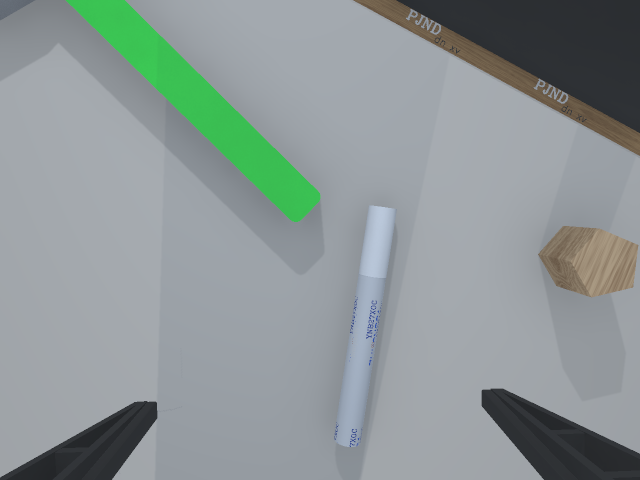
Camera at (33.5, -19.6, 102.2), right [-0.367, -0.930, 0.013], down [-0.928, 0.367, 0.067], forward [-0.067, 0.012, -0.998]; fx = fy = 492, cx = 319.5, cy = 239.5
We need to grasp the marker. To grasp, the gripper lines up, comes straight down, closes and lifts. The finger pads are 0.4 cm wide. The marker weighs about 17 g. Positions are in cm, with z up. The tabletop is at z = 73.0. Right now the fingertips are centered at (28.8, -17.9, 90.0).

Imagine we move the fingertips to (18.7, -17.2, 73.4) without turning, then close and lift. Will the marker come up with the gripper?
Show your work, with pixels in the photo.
Open fingertips: (299, 452) and (434, 447)
Their height above the table: 0.4 cm
Way in: clear.
Between the pads: nothing. They close 0.5 cm to the side of it.
Answer: No.

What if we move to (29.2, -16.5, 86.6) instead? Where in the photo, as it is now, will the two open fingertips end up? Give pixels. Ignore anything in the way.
(145, 371) and (399, 362)

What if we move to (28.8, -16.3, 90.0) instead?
(98, 432) and (421, 420)

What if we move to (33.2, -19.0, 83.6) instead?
(193, 225) and (410, 218)

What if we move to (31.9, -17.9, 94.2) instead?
(4, 345) and (502, 328)

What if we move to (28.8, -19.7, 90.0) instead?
(221, 384) and (544, 372)
